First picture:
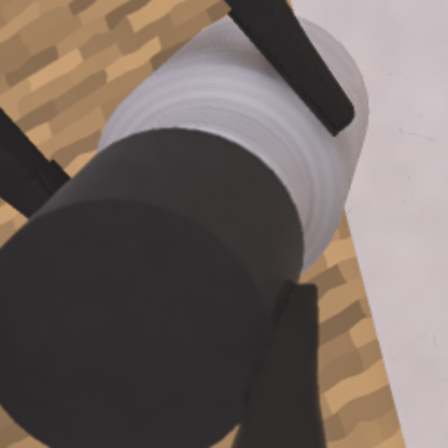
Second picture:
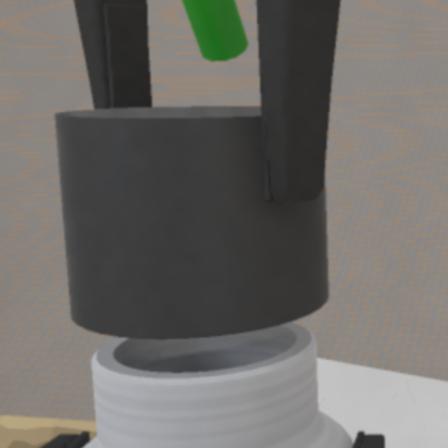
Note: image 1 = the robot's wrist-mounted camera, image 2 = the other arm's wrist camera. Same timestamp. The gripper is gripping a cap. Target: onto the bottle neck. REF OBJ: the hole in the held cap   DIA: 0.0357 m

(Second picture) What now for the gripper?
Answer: It's lined up and straight, so guide it straight on.
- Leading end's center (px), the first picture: (181, 243)
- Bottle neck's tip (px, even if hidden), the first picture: (192, 227)
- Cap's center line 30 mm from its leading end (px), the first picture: (122, 336)
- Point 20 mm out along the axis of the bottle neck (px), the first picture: (158, 280)
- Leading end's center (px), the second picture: (205, 303)
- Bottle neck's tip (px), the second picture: (207, 343)
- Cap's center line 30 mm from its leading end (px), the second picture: (194, 114)
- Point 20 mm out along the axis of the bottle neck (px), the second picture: (200, 221)
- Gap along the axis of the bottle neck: 6.6 mm
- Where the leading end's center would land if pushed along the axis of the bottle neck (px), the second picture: (207, 343)
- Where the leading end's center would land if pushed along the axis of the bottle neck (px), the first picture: (192, 227)
